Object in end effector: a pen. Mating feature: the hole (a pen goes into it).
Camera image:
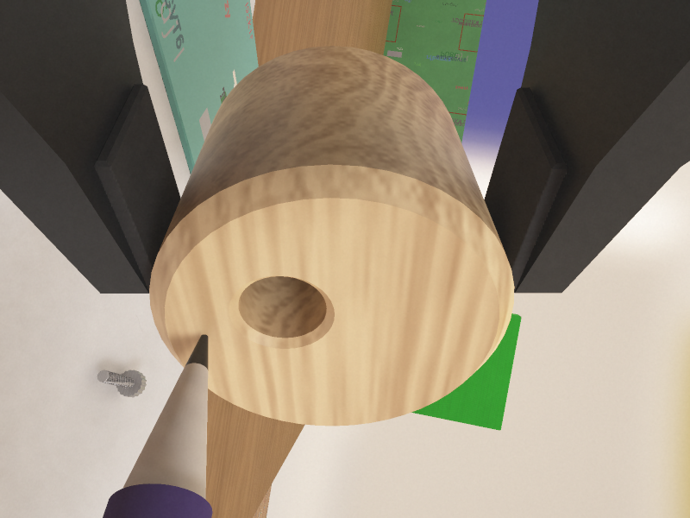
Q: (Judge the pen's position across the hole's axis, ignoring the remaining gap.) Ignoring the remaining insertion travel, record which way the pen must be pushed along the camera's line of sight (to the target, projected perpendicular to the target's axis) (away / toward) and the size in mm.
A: Toward, 6 mm
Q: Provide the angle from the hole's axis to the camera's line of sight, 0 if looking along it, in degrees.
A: 46.8
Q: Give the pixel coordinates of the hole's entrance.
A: (282, 314)
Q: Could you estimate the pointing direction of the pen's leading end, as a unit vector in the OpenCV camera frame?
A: [-0.03, -0.62, 0.78]
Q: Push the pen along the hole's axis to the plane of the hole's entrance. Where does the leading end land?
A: (204, 335)
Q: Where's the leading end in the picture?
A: (204, 336)
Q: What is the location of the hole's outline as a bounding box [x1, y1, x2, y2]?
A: [237, 282, 326, 343]
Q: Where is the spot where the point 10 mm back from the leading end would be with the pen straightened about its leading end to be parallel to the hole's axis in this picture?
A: (187, 404)
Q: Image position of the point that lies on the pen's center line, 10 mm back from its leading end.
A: (187, 402)
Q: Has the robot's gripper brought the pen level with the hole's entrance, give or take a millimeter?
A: yes
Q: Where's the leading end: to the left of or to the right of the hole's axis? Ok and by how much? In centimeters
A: 0.9 cm left
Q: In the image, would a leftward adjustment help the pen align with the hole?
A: No
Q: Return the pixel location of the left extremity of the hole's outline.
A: (237, 307)
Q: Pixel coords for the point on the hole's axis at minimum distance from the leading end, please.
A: (281, 315)
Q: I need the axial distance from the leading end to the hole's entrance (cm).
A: 0.0
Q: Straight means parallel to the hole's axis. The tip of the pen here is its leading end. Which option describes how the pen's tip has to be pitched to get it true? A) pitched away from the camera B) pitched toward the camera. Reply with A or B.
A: B
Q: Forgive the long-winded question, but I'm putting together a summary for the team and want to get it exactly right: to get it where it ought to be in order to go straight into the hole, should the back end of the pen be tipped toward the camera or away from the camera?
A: Away
